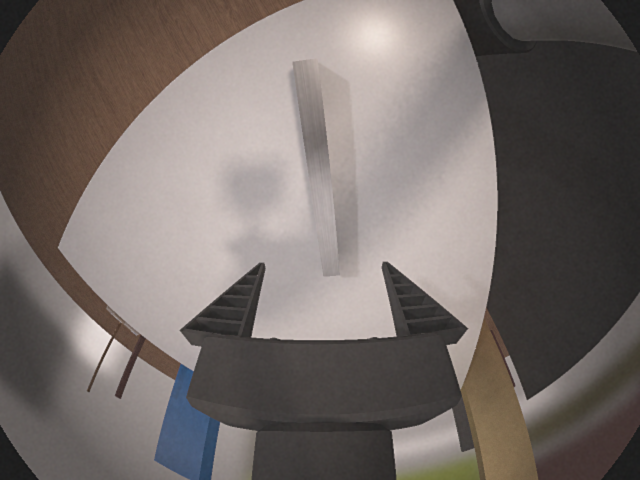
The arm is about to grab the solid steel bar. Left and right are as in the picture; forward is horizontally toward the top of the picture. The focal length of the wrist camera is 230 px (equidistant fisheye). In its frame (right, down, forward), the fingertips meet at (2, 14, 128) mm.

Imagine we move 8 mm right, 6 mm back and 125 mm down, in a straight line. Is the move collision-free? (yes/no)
yes
